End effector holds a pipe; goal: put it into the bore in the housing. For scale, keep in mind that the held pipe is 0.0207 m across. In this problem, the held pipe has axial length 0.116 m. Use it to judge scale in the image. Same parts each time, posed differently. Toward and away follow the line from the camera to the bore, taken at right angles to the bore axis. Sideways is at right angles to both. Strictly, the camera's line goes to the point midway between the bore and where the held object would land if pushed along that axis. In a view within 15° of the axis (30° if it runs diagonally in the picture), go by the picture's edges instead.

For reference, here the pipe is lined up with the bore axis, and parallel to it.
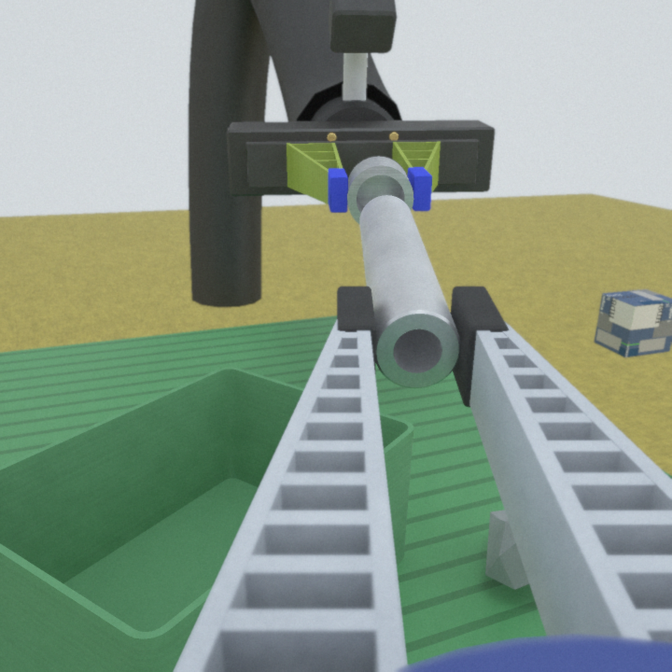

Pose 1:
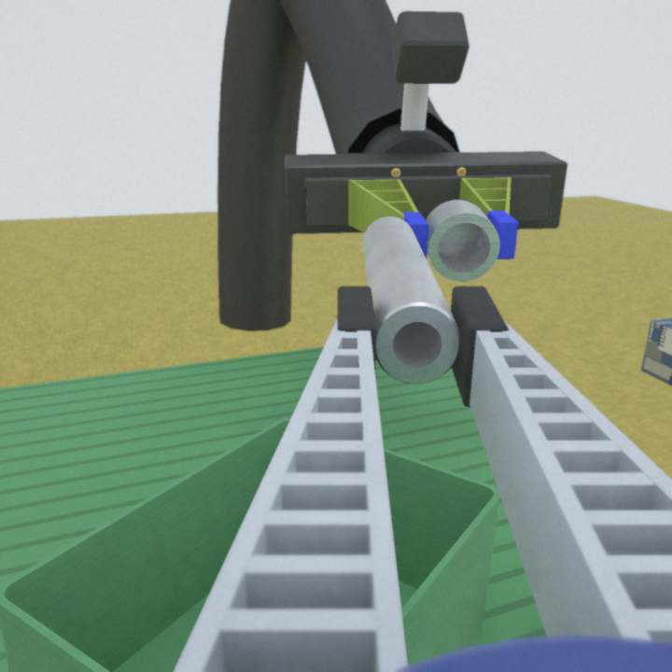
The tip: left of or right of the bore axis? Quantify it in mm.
Left, 26.8 mm

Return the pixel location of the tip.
x=389, y=242

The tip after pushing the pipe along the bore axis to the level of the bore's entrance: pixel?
x=387, y=236

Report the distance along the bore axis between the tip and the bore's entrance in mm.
8.3 mm

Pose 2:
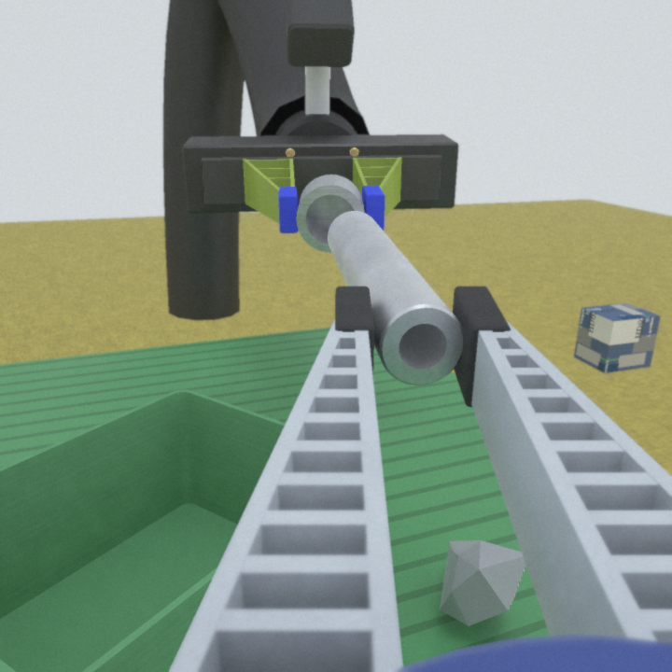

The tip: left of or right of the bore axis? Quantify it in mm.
Right, 9.2 mm

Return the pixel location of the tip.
x=353, y=237

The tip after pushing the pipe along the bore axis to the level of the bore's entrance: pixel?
x=352, y=221

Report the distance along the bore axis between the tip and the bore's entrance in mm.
Can't tell exactly when looking along the axis: about 2 to 32 mm. A side view would help.

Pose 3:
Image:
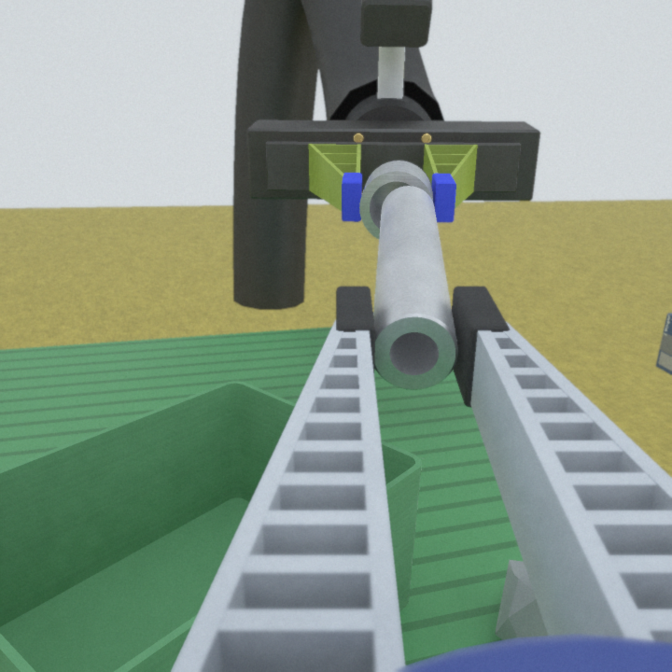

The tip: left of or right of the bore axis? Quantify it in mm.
Right, 4.7 mm

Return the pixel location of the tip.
x=407, y=212

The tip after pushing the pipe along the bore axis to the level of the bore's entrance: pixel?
x=408, y=208

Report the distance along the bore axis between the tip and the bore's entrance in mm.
Can't tell exactly when looking along the axis: about 0 to 14 mm. A side view would help.

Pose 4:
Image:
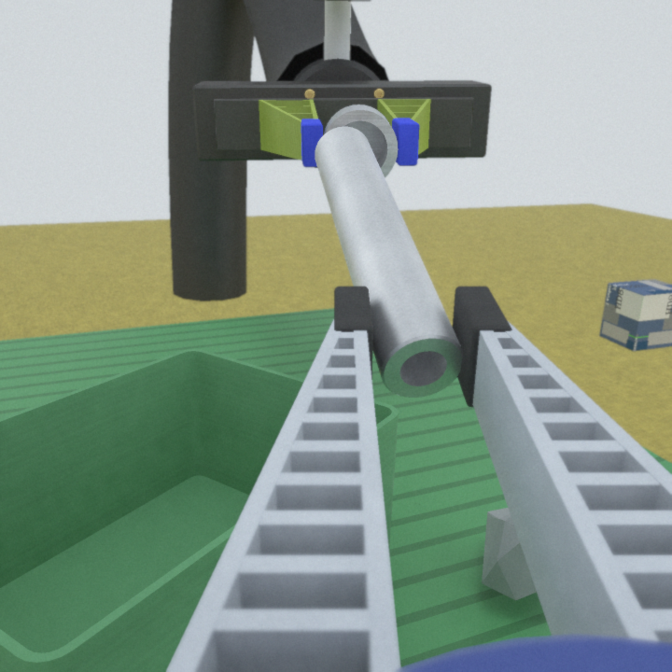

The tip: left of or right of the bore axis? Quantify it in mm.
Left, 6.7 mm

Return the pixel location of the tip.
x=342, y=153

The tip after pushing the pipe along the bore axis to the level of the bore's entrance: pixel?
x=342, y=148

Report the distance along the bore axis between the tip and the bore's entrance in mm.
Can't tell exactly when looking along the axis: about 0 to 20 mm. A side view would help.

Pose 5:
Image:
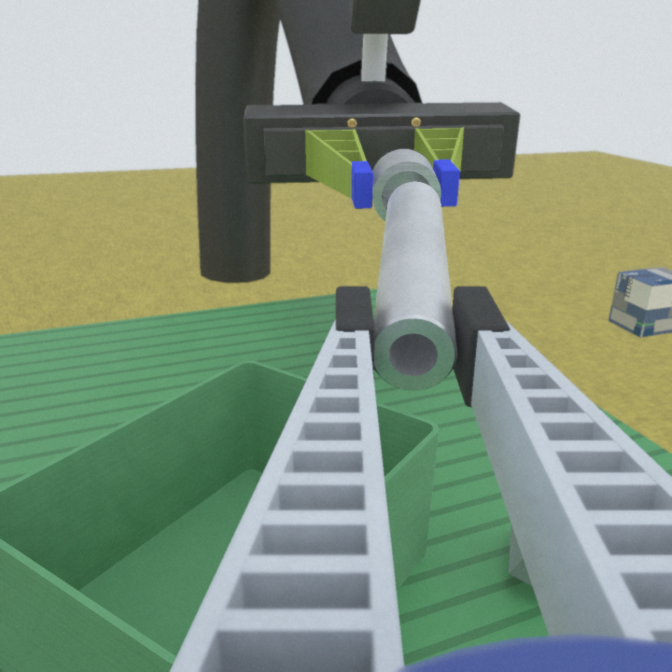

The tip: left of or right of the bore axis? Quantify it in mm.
Right, 1.3 mm

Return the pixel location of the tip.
x=414, y=208

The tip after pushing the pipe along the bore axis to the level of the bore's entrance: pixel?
x=407, y=186

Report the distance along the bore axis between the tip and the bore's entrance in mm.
29.5 mm

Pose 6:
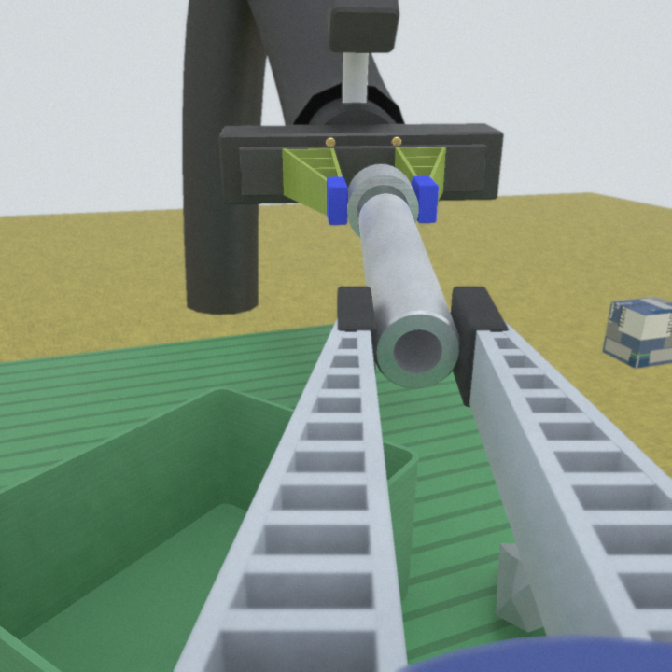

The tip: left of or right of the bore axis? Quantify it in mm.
0.0 mm

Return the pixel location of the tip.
x=385, y=219

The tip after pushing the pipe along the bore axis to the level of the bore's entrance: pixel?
x=383, y=210

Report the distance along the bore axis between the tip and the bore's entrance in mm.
Can't tell exactly when looking along the axis: about 0 to 22 mm. A side view would help.

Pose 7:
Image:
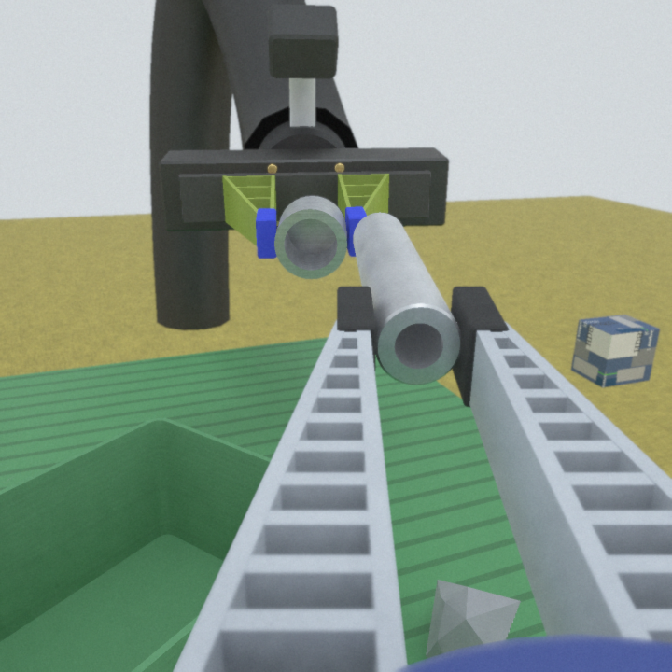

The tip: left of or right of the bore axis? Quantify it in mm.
Right, 27.3 mm

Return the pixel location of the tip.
x=379, y=238

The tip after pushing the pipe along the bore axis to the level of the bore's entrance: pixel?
x=378, y=236

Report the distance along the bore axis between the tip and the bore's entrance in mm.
3.6 mm
